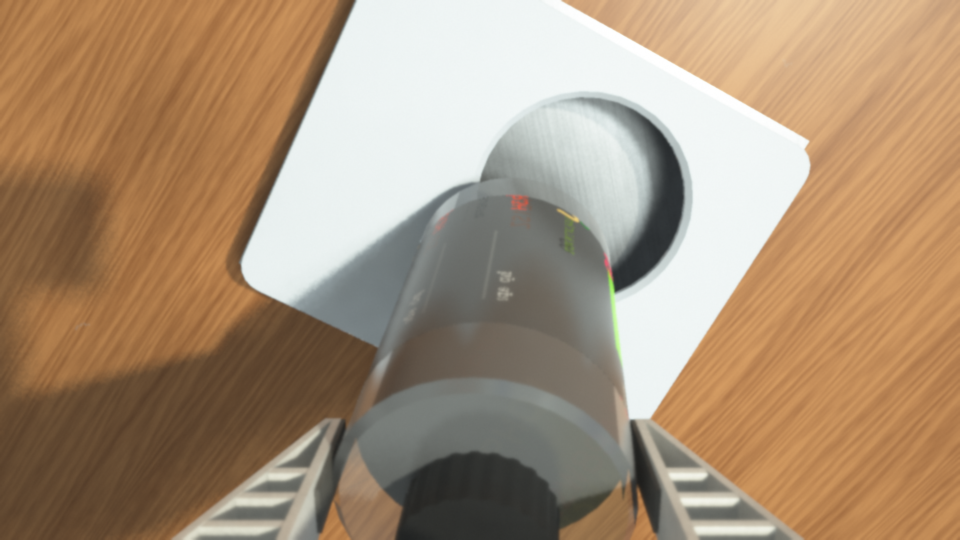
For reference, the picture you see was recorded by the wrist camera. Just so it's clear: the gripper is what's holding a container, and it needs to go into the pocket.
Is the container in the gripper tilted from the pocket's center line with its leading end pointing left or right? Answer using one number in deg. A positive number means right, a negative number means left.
+8
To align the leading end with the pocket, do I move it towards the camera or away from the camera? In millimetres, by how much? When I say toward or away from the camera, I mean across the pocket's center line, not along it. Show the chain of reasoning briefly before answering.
Leading end at [513, 265], pocket at [581, 204]
Gap along the axis ≈ 7.9 mm
Pushed straight in, it lands at [512, 258]
Its miss has a component of 31.0 px away from the camera
Scale that way ≈ 2.98 px/mm
Offset = 31.0 / 2.98 = 10.4 mm
Final answer: Towards, 10.4 mm
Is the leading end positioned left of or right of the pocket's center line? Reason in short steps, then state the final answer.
Leading end at [513, 265], pocket at [581, 204]
Gap along the axis ≈ 7.9 mm
Pushed straight in, it lands at [512, 258]
Its miss has a component of 81.4 px left
Scale that way ≈ 3.1 px/mm
Offset = 81.4 / 3.1 = 26.3 mm
Final answer: Left
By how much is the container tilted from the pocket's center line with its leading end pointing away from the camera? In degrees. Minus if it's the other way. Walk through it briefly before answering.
Leading end at [513, 265]
50 mm back along its center line: [502, 353]
If it were straight, that would be at [519, 322]
The difference has a component of 26.2 px away from the camera
At about 3.63 px/mm, that's 26.2 / 3.63 = 7.2 mm
Its rear end leans asin(7.2 / 50) = 8° that way, so its leading end points towards the camera
Final answer: -8
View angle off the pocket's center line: 14 deg
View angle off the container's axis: 27 deg
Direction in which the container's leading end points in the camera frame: [0.09, -0.46, 0.88]
